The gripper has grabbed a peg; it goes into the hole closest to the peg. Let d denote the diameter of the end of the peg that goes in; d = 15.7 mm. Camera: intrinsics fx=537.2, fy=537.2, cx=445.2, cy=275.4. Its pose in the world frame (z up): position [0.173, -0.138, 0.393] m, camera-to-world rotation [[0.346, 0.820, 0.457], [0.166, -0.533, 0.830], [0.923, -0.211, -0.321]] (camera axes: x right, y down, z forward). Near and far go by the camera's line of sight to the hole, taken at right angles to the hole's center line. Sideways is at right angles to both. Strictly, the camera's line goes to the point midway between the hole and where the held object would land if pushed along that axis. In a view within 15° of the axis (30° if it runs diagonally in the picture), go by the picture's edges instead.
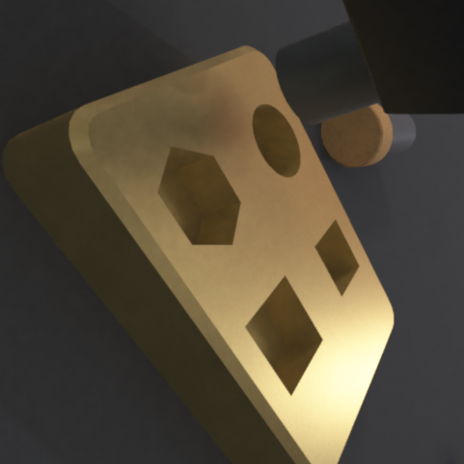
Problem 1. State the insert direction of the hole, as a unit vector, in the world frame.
[0.00, 0.00, -1.00]

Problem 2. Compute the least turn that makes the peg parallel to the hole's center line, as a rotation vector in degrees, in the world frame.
[0, -1, 0]

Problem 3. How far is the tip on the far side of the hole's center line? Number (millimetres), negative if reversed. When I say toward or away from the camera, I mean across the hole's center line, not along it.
-1.9

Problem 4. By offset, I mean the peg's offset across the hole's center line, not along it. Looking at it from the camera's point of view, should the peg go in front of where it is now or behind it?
behind

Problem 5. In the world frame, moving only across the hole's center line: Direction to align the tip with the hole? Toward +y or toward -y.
+y

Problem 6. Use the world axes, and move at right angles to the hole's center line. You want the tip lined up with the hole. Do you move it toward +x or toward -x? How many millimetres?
8.7 mm +x

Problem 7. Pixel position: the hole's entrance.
[277, 141]

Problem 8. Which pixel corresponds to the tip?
[299, 86]

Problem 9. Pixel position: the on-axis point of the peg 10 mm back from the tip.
[342, 71]

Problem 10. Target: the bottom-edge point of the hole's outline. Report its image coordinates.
[293, 176]

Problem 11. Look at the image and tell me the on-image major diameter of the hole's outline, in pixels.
79

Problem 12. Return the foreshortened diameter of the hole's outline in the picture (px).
39

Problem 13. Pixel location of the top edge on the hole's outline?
[261, 104]

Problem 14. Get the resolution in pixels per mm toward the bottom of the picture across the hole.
4.8

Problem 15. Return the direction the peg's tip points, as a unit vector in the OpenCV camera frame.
[-0.93, 0.20, 0.32]

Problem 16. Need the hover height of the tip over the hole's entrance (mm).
11.1

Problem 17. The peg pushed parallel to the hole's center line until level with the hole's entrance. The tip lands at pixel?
[255, 103]
